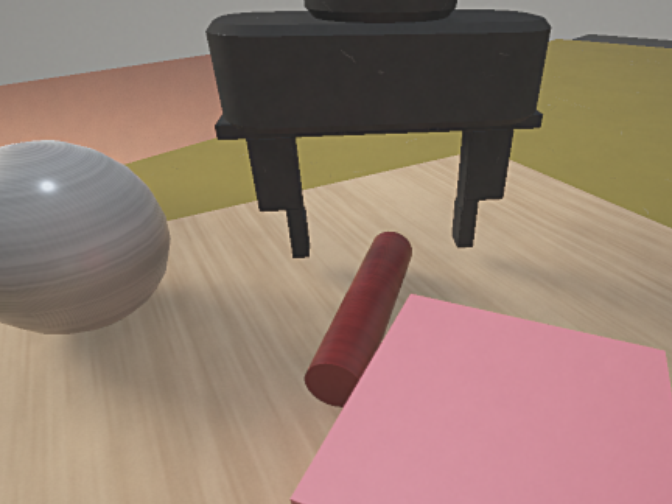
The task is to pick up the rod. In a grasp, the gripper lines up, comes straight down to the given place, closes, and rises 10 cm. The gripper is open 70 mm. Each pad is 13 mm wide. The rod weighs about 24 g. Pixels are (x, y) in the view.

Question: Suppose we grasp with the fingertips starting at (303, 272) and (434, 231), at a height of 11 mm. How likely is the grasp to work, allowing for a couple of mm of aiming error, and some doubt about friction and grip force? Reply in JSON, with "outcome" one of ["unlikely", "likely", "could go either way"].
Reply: {"outcome": "unlikely"}
